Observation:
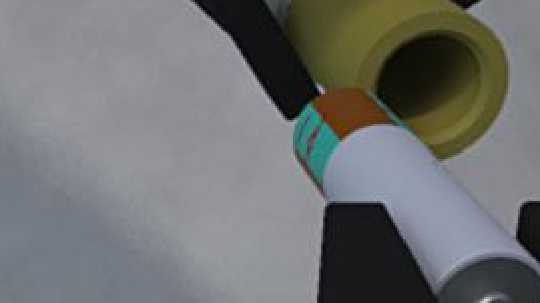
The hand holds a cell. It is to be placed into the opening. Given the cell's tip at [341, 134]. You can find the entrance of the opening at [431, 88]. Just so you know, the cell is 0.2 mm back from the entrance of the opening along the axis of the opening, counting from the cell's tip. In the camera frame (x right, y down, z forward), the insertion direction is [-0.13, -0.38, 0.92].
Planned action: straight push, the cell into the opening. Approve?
No. Shift the cell 13 mm to the right and 6 mm toward the top of the picture. Then guide it straight in.

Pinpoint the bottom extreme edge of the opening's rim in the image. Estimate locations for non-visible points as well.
[426, 139]

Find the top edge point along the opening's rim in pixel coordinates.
[437, 36]

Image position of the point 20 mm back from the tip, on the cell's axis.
[390, 192]

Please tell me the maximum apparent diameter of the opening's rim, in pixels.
111

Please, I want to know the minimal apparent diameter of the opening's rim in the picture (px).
95

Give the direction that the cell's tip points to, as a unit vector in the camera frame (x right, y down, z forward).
[-0.13, -0.38, 0.92]

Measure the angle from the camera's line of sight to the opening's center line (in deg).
30

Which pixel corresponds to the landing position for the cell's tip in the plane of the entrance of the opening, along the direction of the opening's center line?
[341, 133]

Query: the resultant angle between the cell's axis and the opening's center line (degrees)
0
